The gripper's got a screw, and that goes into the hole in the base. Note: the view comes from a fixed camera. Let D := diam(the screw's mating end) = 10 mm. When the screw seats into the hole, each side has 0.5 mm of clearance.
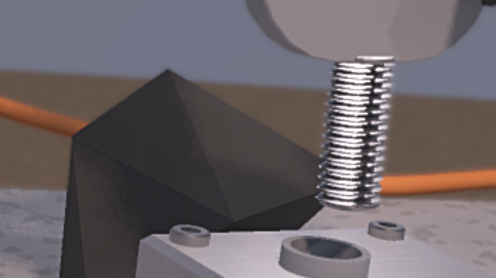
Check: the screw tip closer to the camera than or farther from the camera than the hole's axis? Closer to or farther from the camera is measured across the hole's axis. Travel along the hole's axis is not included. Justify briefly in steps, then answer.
Tip at (347, 203), hole at (326, 248)
Gap along the axis ≈ 6.9 mm
Pushed straight in, it lands at (341, 247)
Its miss has a component of 3.3 px farther from the camera
Scale that way ≈ 1.66 px/mm
Offset = 3.3 / 1.66 = 2.0 mm
Answer: farther
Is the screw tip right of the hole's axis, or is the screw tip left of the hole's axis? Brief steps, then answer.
Tip at (347, 203), hole at (326, 248)
Gap along the axis ≈ 6.9 mm
Pushed straight in, it lands at (341, 247)
Its miss has a component of 14.5 px right
Scale that way ≈ 6.58 px/mm
Offset = 14.5 / 6.58 = 2.2 mm
Answer: right
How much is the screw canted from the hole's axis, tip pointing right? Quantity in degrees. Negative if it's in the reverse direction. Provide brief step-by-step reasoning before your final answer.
Tip at (347, 203)
30 mm back along its center line: (368, 7)
If it were straight, that would be at (378, 8)
The difference has a component of 10.0 px left
At about 6.76 px/mm, that's 10.0 / 6.76 = 1.5 mm
Its top leans asin(1.5 / 30) = 3° that way, so its tip points right
Answer: 3
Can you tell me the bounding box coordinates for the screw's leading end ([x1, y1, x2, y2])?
[316, 196, 379, 211]
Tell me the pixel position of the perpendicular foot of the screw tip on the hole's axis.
(333, 204)
